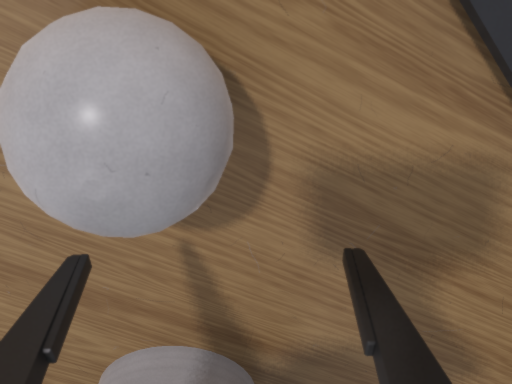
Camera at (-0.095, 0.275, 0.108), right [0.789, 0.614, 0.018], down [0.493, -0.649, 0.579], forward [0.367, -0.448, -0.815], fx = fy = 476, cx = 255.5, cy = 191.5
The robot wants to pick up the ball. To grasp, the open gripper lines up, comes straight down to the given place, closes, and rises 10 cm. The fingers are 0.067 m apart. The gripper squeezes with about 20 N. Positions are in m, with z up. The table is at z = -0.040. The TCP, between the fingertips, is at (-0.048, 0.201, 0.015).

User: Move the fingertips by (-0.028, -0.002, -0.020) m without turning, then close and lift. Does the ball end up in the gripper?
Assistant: Yes.

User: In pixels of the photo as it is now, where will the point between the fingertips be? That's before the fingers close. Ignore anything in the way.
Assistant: (135, 169)

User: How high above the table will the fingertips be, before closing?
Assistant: 0.035 m
